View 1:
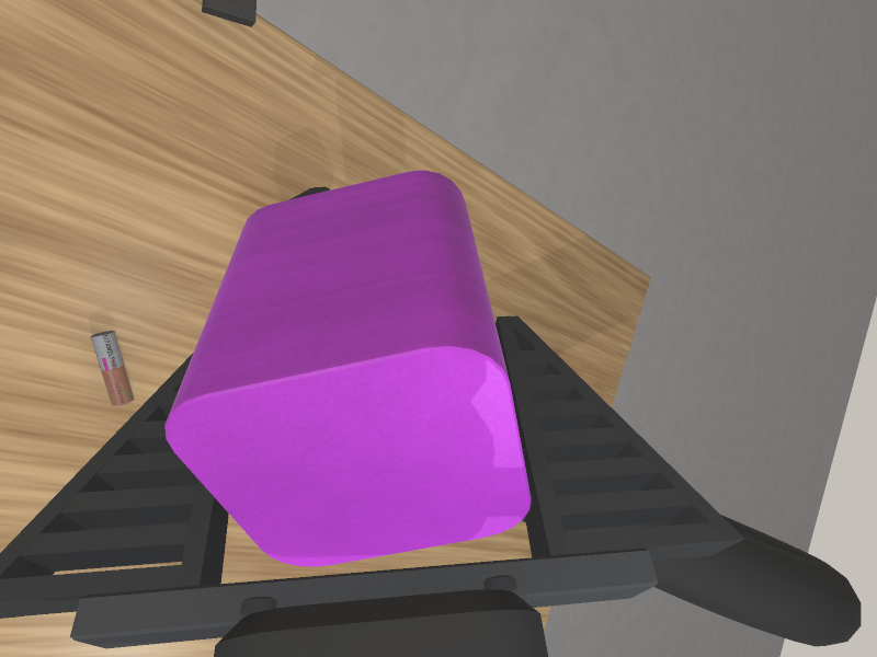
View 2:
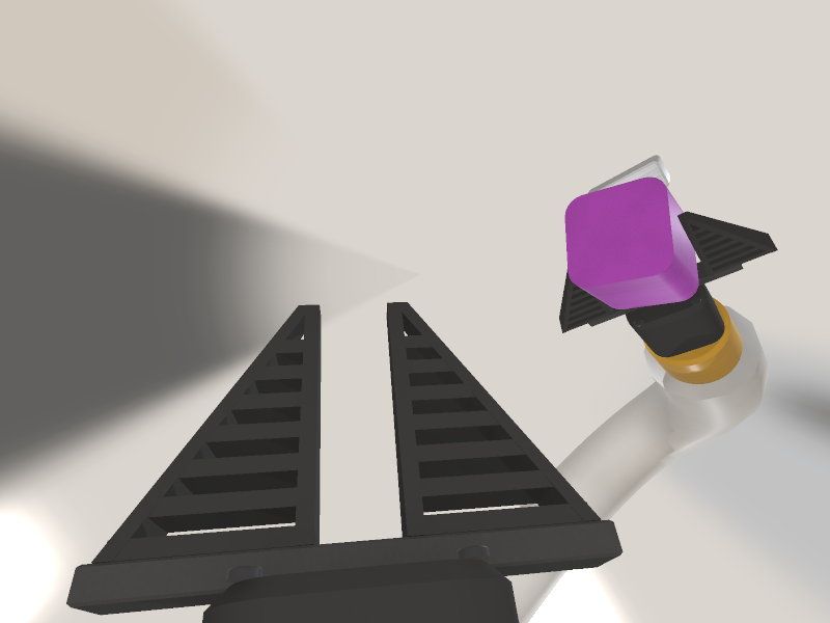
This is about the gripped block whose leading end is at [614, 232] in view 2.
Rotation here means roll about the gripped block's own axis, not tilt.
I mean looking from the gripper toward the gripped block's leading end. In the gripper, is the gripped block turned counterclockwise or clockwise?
Counterclockwise
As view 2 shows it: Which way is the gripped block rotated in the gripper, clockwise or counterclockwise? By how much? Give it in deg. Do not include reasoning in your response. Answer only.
Clockwise, 15 degrees
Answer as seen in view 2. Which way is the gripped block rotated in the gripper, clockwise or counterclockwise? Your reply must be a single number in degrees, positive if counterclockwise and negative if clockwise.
-15
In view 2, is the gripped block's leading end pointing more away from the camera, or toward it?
Toward
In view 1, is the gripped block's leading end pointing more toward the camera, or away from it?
Away
